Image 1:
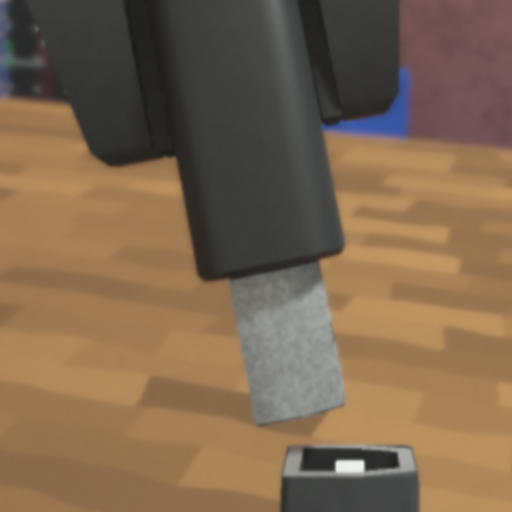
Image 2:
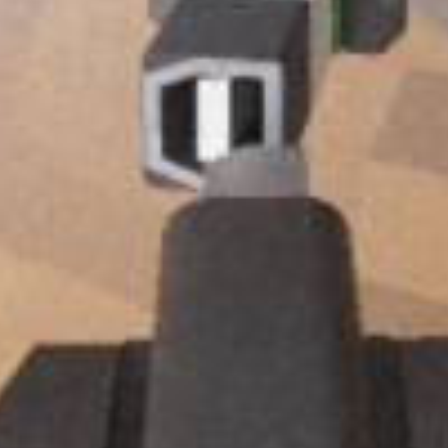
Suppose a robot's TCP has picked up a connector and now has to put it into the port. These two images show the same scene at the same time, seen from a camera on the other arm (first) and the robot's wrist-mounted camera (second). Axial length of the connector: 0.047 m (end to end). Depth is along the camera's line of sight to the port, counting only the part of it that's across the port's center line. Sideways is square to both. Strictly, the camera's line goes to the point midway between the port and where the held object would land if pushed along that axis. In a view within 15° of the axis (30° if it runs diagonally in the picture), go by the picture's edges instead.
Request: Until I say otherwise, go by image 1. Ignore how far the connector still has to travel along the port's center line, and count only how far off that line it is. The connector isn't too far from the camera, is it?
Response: Yes, it is.
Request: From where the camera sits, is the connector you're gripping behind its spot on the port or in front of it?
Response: Behind
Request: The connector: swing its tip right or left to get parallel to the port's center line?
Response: Left
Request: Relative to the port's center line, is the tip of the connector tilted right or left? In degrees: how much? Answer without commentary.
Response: 11 deg right
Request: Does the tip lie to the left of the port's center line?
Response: Yes
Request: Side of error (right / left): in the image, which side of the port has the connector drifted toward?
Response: Left
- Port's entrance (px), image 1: [349, 459]
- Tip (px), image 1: [302, 409]
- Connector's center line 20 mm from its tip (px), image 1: [257, 171]
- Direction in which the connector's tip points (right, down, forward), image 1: [0.20, 0.97, -0.11]
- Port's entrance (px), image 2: [211, 126]
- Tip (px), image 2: [255, 194]
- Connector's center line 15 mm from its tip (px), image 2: [257, 304]
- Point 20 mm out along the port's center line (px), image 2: [143, 263]
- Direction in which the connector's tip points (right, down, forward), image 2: [-0.01, -0.41, 0.91]
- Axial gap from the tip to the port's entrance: 3.3 mm
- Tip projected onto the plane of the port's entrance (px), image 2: [264, 174]
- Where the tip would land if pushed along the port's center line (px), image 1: [302, 450]
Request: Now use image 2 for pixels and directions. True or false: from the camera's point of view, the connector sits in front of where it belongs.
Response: False
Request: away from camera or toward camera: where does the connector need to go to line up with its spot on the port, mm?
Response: toward camera, 1.8 mm
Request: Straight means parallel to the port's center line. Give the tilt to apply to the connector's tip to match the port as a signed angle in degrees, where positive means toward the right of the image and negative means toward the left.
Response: +10°
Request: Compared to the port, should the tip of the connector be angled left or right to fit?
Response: Right.
